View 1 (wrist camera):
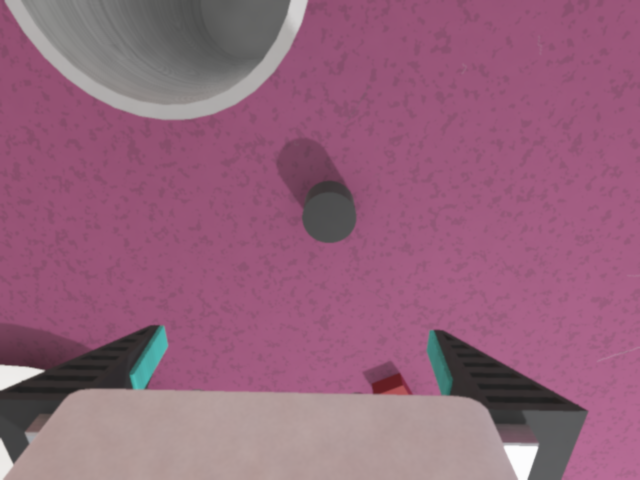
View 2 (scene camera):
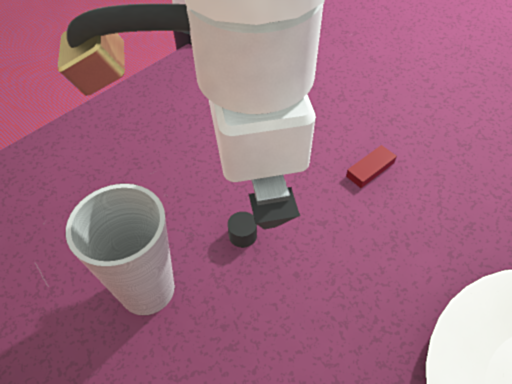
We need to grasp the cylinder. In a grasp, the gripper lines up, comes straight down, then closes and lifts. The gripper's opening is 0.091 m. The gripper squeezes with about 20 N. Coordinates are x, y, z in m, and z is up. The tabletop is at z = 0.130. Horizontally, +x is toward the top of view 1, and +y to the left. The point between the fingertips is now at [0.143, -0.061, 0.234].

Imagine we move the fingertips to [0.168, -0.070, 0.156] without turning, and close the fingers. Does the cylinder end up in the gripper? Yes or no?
No

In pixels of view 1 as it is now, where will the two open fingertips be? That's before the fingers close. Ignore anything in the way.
[235, 195] and [416, 198]

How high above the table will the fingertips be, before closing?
0.026 m

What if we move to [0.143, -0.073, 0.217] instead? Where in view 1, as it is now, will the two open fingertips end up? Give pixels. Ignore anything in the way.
[214, 308] and [449, 312]

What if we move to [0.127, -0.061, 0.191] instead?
[206, 303] and [402, 306]

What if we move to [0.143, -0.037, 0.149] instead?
[181, 236] and [347, 238]

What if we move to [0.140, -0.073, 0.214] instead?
[217, 308] and [446, 312]
